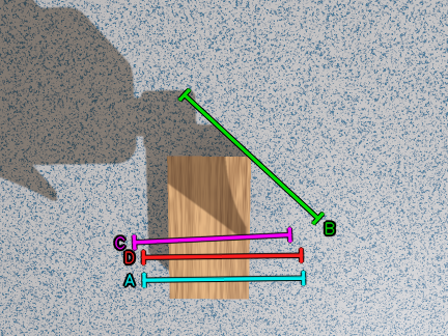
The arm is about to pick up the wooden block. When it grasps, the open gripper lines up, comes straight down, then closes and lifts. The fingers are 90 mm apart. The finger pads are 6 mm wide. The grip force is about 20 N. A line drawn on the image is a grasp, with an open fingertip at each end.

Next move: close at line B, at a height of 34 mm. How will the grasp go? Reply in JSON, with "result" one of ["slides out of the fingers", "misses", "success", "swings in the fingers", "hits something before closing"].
{"result": "misses"}
